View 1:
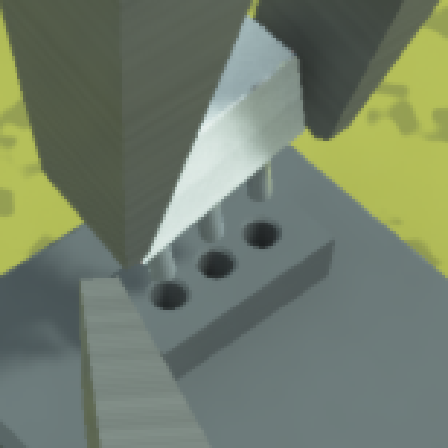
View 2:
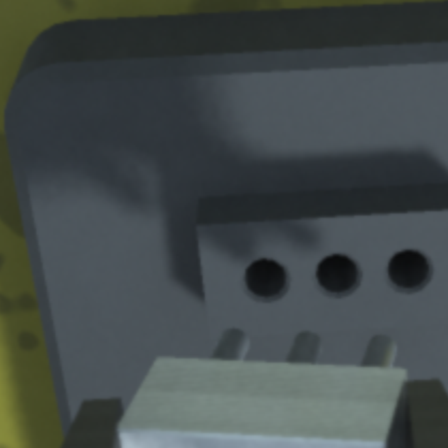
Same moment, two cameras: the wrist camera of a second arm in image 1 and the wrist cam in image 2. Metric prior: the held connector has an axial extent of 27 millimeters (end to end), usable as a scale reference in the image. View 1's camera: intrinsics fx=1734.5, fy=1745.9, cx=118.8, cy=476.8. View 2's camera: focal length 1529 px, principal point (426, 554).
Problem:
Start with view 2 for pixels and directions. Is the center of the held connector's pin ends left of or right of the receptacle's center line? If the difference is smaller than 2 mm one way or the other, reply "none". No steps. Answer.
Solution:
Left
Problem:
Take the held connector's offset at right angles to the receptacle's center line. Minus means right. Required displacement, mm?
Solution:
-3.7 mm
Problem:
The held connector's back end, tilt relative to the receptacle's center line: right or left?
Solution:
Left
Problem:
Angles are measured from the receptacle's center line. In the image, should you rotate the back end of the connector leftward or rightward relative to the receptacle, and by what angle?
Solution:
Rightward, 12.6°
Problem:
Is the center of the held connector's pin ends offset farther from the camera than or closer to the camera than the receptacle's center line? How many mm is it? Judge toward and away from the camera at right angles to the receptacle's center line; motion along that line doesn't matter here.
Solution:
2.5 mm farther
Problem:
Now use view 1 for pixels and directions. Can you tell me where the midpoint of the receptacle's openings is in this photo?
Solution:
(215, 262)
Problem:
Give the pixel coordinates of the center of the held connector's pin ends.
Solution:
(211, 231)
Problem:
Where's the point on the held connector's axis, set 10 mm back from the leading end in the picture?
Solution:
(202, 185)
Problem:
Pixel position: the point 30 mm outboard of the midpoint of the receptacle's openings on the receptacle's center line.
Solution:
(229, 94)
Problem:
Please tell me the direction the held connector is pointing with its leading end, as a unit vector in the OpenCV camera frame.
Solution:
[0.16, 0.41, 0.90]
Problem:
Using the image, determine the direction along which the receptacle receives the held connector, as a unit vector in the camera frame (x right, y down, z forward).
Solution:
[-0.01, 0.54, 0.84]
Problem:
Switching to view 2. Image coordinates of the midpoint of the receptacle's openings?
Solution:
(337, 275)
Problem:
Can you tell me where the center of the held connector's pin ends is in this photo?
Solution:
(308, 344)
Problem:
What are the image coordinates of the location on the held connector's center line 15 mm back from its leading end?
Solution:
(278, 415)
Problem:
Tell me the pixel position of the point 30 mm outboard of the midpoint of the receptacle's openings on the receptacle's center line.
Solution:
(349, 410)
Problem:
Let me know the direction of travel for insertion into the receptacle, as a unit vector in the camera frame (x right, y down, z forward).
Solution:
[-0.09, -0.58, 0.81]
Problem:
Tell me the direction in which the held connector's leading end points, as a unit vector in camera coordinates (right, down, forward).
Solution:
[0.13, -0.58, 0.81]
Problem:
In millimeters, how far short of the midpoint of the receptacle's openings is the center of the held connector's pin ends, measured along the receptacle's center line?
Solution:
11.2 mm
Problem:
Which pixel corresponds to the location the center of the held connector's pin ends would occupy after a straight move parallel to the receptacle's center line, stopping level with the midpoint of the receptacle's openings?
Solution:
(305, 298)
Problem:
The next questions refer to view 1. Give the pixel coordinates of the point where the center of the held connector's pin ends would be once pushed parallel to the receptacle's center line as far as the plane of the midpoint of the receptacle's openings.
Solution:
(206, 288)
